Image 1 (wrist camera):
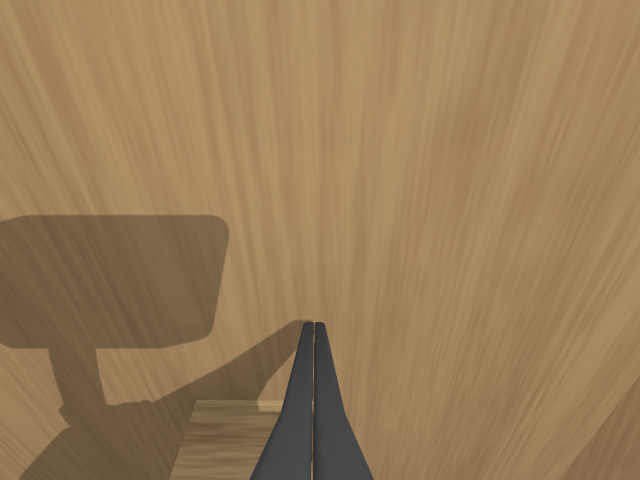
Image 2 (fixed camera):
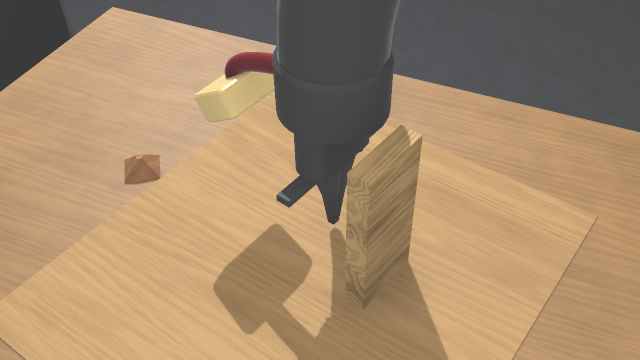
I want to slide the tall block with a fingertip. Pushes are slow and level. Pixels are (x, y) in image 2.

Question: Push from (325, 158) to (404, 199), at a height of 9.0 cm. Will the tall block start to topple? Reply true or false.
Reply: true

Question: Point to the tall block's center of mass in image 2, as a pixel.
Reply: (381, 221)
